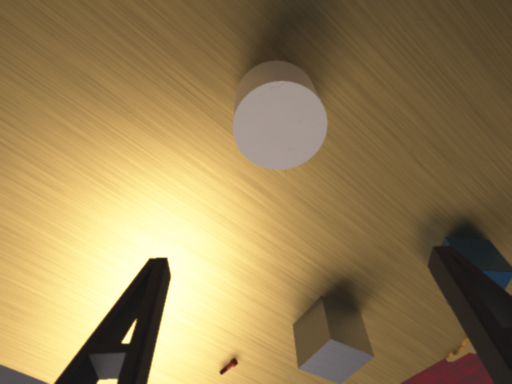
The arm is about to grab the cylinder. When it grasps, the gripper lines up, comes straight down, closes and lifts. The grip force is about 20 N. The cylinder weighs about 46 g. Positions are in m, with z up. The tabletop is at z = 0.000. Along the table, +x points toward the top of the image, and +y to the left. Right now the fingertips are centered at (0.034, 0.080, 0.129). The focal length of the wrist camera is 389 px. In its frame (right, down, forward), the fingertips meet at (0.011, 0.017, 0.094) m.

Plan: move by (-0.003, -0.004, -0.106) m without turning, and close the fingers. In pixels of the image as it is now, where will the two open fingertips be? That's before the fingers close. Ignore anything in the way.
(215, 116) and (347, 111)

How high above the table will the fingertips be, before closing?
0.023 m

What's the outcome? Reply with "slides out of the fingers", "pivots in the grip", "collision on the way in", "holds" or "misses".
holds

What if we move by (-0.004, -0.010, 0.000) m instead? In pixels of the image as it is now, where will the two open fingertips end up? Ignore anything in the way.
(212, 279) and (465, 269)

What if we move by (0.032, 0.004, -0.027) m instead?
(157, 101) and (401, 91)

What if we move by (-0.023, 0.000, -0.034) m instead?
(194, 248) and (374, 241)

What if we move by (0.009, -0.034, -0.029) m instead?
(297, 175) and (511, 166)

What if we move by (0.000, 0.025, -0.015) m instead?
(88, 229) and (317, 220)

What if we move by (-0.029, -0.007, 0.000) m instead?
(207, 342) and (430, 334)
